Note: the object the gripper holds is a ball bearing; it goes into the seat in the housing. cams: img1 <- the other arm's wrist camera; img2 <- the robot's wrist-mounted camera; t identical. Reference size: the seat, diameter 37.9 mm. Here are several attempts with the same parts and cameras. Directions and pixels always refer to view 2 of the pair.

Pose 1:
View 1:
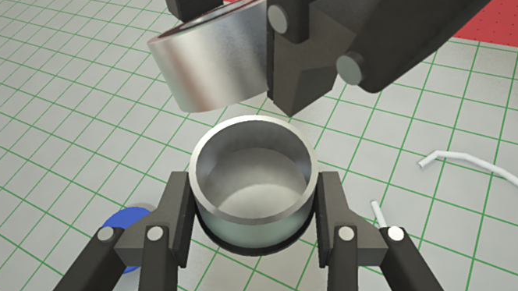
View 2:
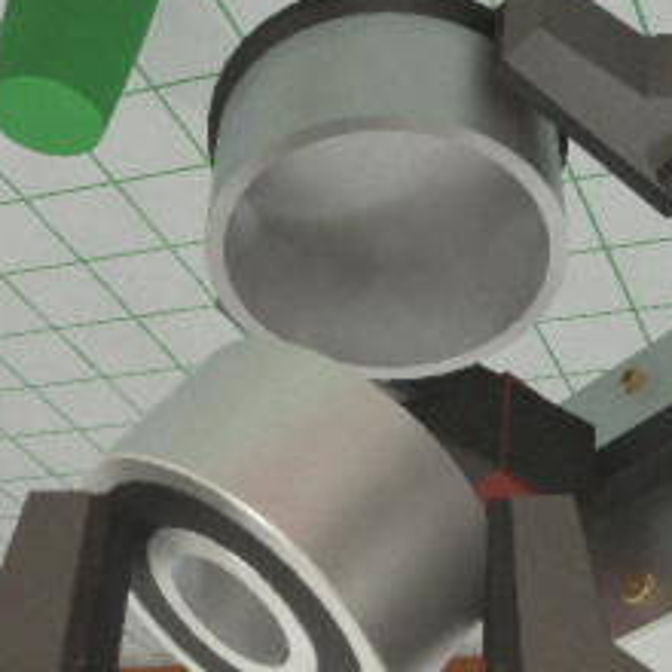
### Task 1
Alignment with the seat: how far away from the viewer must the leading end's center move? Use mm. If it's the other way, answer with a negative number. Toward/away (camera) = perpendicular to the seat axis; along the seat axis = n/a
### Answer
+2

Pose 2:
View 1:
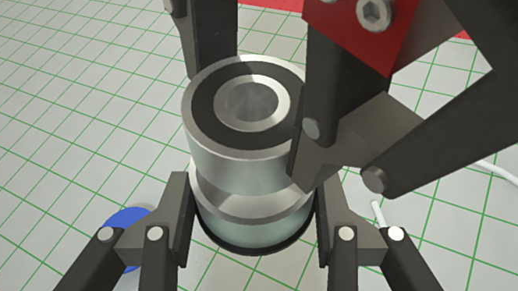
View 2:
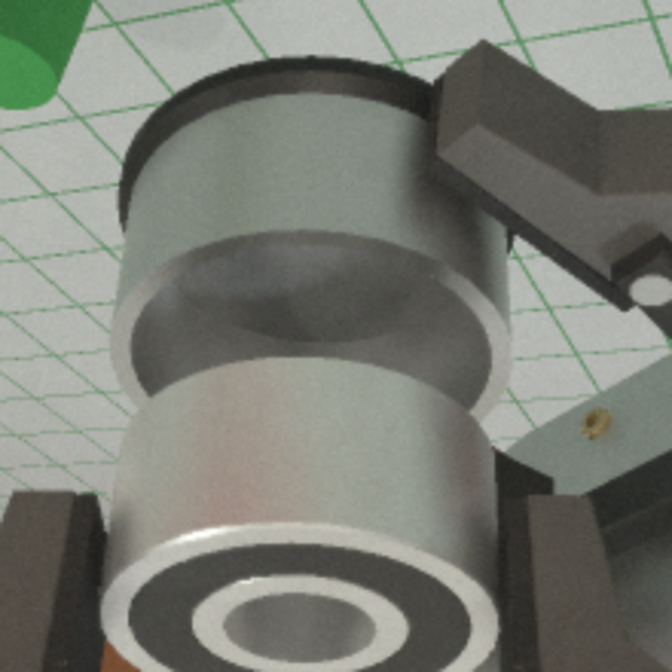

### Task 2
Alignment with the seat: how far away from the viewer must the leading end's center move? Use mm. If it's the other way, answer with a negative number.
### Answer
0

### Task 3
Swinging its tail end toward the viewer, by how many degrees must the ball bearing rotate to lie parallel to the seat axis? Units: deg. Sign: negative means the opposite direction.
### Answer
0

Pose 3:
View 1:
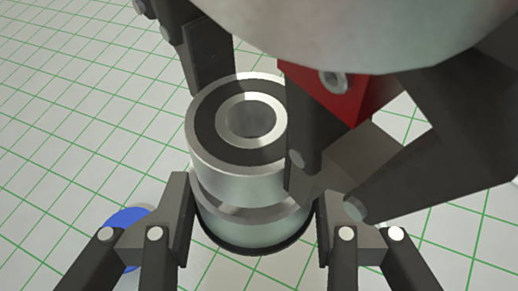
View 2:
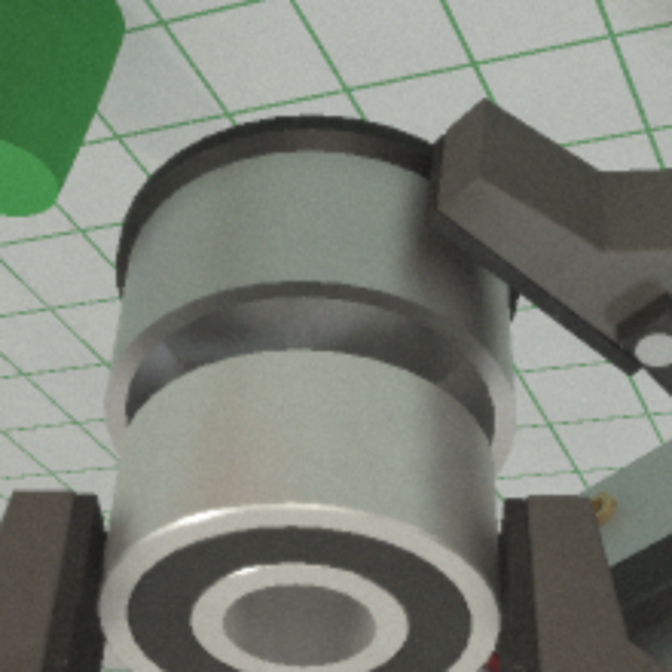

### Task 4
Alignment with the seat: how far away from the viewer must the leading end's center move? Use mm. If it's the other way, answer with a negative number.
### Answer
0

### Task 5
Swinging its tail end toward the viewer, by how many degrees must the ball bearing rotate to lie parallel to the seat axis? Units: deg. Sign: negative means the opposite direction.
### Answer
0
